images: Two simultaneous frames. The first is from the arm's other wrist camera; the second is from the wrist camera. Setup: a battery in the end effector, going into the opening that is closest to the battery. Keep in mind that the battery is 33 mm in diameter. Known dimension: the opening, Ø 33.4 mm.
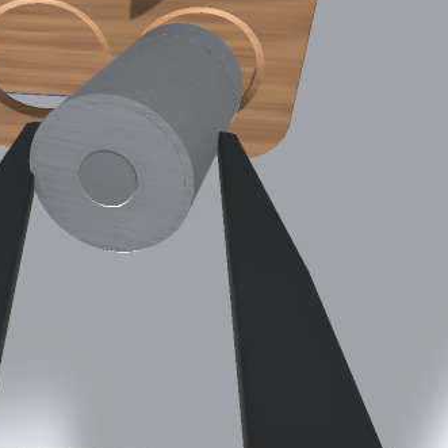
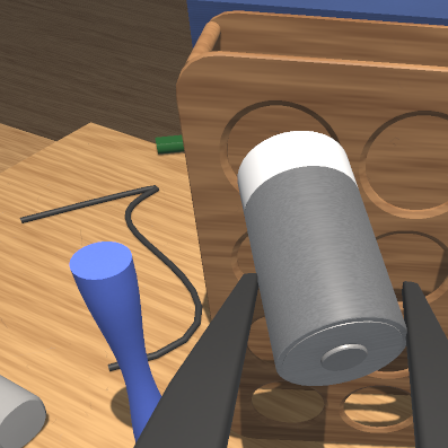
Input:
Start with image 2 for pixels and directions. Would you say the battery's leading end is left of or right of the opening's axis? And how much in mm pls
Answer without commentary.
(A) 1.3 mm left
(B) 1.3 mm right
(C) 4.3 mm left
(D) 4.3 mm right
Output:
D

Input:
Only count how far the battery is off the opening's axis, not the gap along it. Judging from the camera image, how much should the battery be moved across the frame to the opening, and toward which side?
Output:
4.3 mm toward the left

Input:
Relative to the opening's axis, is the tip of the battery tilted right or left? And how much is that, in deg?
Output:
left, 18°

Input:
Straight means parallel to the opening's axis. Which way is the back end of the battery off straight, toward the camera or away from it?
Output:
Away from the camera, by 10°.

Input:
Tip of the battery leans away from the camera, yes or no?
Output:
No
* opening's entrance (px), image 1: (196, 70)
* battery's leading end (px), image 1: (181, 84)
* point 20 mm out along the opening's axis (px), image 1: (200, 110)
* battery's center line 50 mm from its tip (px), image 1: (126, 155)
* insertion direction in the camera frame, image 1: [0.00, -0.62, 0.78]
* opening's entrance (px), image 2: (281, 159)
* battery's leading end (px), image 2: (293, 174)
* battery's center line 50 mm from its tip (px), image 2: (333, 317)
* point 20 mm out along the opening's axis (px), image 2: (274, 197)
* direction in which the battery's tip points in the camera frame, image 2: [-0.25, -0.83, 0.50]
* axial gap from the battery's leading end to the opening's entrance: 7.9 mm
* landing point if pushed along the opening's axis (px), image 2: (296, 160)
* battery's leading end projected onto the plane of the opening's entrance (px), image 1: (180, 69)
